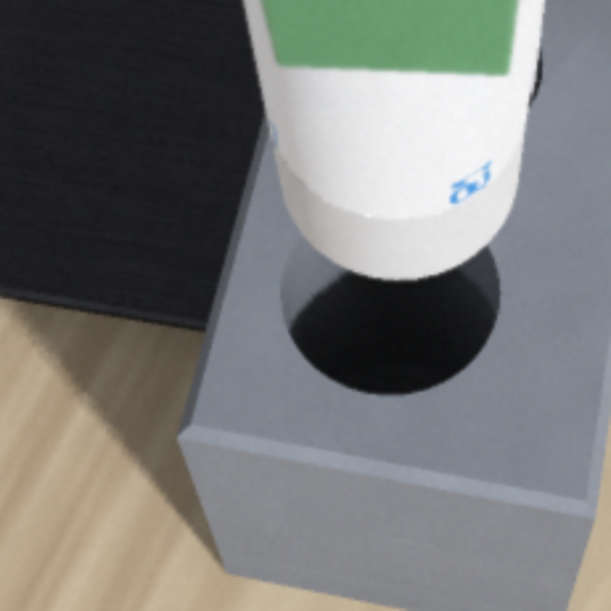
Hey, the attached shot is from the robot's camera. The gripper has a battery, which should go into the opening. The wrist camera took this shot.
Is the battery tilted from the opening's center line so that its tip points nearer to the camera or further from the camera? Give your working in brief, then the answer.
If it were straight, the battery would be seen about 27° from end-on
It's seen about 22° from end-on
Its top leans 27 - 22 = 5° nearer to the camera, so its tip points further from the camera
Answer: Further
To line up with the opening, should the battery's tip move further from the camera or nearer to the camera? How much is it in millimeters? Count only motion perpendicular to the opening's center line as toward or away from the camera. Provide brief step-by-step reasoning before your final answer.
Tip at [399, 167], opening at [390, 290]
Gap along the axis ≈ 24.0 mm
Pushed straight in, it lands at [401, 291]
Its miss has a component of 1.0 px nearer to the camera
Scale that way ≈ 10.45 px/mm
Offset = 1.0 / 10.45 = 0.1 mm
Answer: 0.1 mm further
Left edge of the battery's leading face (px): [280, 171]
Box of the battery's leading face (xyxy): [280, 60, 518, 280]
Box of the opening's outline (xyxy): [281, 192, 500, 395]
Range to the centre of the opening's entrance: 15.6 cm
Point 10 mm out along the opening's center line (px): [388, 243]
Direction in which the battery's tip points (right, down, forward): [0.02, 0.42, 0.91]
